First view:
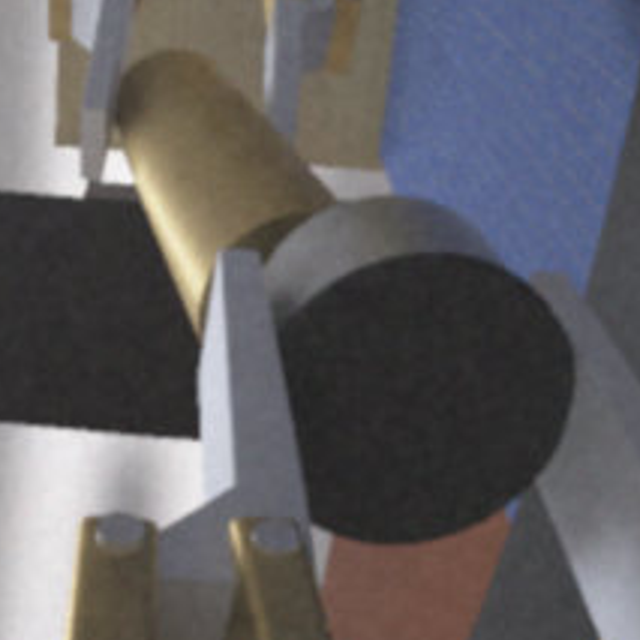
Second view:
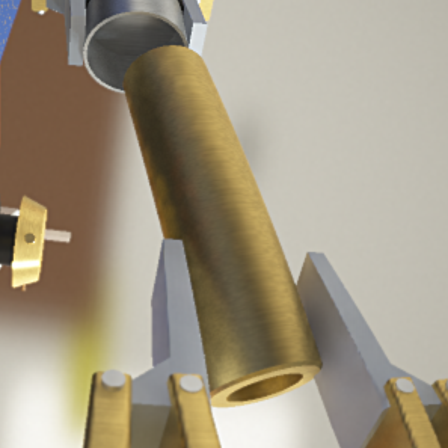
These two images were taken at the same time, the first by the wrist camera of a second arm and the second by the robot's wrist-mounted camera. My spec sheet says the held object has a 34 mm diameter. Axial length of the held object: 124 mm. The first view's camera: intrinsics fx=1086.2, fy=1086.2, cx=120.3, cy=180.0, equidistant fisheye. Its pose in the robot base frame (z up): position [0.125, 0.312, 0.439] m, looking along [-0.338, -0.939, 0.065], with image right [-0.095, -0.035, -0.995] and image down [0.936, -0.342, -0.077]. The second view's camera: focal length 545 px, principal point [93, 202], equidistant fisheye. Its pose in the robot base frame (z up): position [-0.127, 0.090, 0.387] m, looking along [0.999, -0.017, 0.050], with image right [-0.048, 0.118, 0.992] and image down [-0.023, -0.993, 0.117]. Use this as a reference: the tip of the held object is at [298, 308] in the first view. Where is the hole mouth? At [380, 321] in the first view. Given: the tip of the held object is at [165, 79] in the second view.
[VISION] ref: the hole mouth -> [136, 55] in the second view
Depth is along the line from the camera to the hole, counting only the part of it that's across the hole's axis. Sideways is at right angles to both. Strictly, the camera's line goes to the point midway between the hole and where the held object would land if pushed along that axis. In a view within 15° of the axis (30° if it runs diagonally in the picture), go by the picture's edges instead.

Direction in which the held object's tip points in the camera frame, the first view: [0.12, 0.33, -0.94]
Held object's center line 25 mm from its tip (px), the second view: [181, 124]
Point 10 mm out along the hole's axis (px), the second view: [137, 70]
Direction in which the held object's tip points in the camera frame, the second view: [-0.15, -0.80, 0.59]
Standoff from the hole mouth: 0.99 cm
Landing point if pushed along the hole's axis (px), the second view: [163, 64]
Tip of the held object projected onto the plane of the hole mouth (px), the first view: [305, 335]

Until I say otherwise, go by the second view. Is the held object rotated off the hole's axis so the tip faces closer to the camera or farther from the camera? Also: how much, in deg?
1.9 degrees closer

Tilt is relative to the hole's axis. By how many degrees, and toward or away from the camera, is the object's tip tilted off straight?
1.9 degrees, toward the camera.

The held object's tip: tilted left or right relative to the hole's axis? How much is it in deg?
9.1 degrees left

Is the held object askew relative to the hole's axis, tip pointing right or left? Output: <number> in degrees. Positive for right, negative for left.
-9.1

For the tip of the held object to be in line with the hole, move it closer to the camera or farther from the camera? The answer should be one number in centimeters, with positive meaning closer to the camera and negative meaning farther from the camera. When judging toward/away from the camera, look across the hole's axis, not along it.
0.59

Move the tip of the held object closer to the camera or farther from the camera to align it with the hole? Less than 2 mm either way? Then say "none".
Closer

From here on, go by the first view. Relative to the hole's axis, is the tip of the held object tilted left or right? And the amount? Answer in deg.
8.2 degrees right

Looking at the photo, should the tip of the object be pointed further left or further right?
It should be pointed further left.
